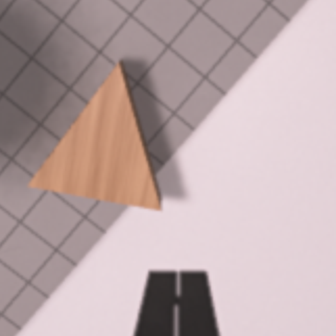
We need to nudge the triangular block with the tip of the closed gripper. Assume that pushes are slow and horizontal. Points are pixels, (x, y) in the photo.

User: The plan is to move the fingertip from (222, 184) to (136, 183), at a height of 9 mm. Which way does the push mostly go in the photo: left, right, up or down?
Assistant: left

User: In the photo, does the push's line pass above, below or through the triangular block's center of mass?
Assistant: Below it

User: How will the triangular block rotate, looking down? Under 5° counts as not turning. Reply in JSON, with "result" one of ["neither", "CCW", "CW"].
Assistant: {"result": "CW"}
